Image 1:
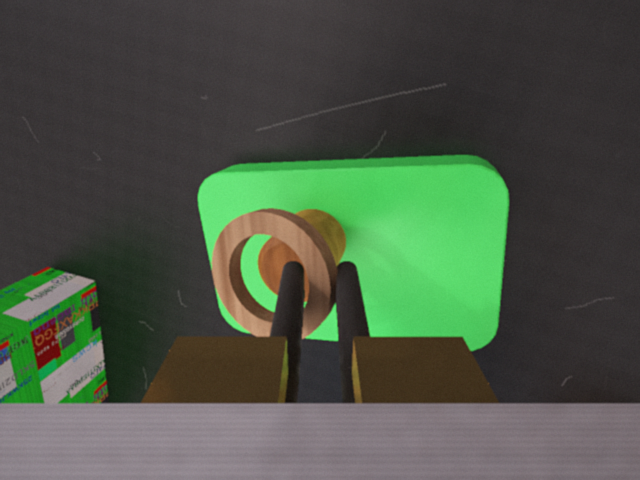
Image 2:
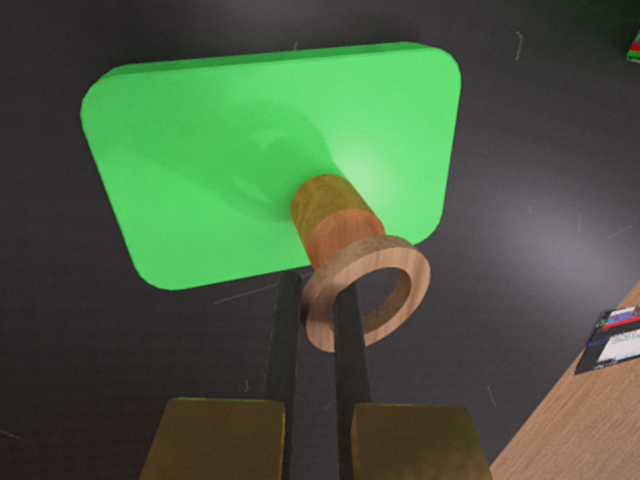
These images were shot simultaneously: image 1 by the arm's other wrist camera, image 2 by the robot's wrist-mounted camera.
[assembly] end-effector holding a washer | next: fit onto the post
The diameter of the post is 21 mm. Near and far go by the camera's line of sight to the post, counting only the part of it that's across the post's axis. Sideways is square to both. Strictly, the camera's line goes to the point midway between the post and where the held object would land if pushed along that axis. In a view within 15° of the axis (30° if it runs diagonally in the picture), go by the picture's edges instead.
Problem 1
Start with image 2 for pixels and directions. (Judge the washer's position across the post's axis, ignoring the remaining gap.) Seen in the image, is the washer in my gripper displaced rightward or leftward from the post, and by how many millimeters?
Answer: Leftward, 2.5 mm
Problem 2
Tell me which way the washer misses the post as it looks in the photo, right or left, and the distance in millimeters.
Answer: Left, 2.5 millimeters
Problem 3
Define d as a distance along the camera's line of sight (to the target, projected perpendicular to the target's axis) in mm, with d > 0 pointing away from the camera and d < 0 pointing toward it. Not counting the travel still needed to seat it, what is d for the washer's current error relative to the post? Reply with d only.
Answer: 4.1
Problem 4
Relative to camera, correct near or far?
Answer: Near
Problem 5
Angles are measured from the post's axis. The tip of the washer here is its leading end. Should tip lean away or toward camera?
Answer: away
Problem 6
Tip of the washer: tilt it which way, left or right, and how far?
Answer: 6° to the right
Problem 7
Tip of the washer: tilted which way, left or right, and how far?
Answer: 6° to the left
